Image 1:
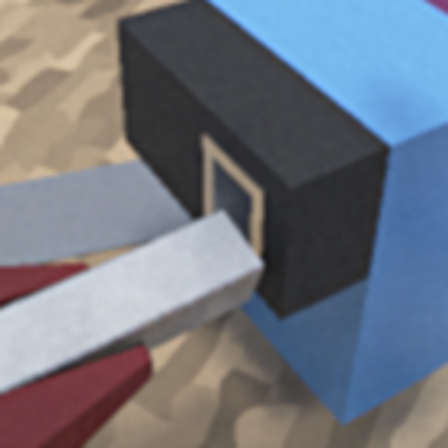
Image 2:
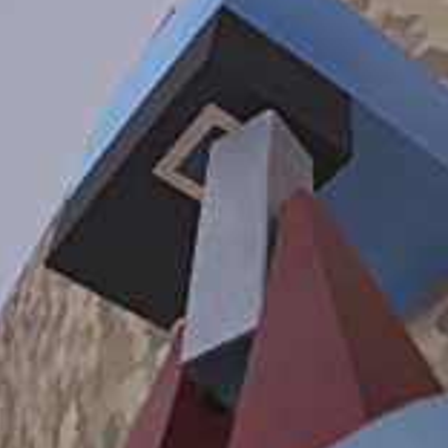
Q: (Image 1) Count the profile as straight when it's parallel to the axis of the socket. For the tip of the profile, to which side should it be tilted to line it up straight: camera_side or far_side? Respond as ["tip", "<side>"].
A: ["tip", "camera_side"]
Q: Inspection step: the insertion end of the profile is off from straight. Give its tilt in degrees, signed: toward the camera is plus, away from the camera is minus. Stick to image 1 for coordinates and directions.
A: -2.5°
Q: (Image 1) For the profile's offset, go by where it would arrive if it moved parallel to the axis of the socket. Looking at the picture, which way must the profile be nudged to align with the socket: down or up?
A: Up
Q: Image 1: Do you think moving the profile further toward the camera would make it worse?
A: Yes
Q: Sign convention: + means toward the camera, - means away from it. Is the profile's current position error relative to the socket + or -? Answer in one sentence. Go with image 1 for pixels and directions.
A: The error is +.
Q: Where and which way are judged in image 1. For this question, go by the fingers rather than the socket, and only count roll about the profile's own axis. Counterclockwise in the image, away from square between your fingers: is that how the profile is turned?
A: No
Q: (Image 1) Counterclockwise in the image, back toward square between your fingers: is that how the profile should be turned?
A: Yes
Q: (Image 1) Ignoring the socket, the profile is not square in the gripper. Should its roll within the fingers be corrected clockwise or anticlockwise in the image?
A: Anticlockwise
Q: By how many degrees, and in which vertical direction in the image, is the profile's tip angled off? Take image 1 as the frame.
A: 2.5° up
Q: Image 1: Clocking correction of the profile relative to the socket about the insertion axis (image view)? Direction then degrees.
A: CCW 17.0 deg
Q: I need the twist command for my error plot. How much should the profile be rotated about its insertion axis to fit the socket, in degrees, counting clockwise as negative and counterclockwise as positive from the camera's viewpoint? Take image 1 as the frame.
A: 17.0°
